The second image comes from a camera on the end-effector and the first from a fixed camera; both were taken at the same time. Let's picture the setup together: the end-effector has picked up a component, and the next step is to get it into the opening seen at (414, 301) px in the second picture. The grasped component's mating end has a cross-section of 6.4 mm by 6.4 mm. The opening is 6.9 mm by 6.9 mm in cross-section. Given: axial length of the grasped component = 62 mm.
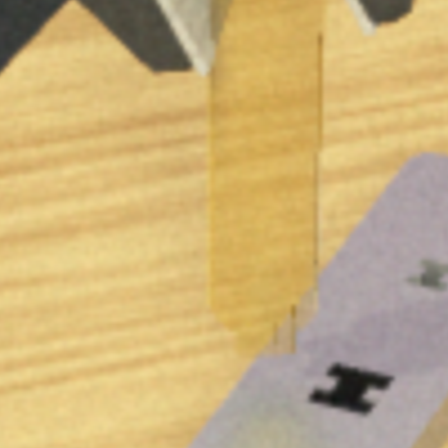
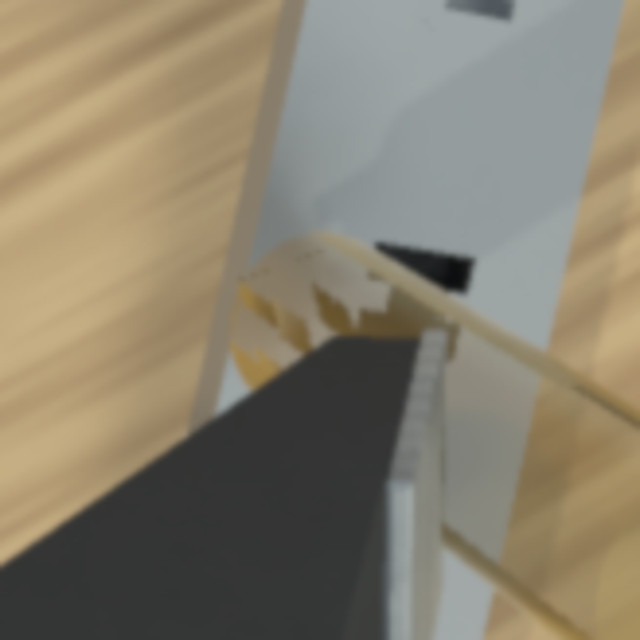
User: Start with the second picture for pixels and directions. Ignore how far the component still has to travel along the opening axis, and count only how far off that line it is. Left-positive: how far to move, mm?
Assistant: -9.6 mm
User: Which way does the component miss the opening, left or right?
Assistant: left
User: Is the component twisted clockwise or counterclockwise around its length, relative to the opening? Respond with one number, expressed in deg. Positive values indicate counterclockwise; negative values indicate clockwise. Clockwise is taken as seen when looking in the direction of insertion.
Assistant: 27
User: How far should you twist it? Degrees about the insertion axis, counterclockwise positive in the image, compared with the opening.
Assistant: -27
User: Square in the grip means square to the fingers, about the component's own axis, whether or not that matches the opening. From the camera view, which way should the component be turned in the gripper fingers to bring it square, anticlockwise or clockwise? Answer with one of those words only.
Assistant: clockwise
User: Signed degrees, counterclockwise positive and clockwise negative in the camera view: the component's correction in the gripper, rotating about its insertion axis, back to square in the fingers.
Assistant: -15°
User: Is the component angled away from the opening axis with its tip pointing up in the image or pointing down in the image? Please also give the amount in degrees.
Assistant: up, 1 degree
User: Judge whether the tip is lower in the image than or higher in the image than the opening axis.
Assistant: higher
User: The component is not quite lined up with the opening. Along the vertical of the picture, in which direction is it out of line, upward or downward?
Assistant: Upward
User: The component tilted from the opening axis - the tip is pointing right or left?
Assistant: left
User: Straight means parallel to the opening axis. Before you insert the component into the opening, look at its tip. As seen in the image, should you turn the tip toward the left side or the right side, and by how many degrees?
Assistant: The right side, 4 degrees
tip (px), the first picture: x=263, y=337
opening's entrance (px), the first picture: x=350, y=388
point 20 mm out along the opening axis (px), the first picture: x=343, y=239
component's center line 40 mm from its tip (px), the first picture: x=266, y=33
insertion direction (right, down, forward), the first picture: [-0.02, 0.80, 0.59]
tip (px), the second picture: x=293, y=308
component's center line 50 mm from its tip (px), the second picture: x=604, y=524
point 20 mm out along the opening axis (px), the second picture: x=507, y=366
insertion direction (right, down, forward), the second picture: [-0.39, -0.10, 0.92]
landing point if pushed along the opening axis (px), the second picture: x=275, y=293
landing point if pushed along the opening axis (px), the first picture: x=265, y=373
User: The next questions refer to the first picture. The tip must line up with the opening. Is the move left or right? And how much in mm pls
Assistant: right, 9.0 mm
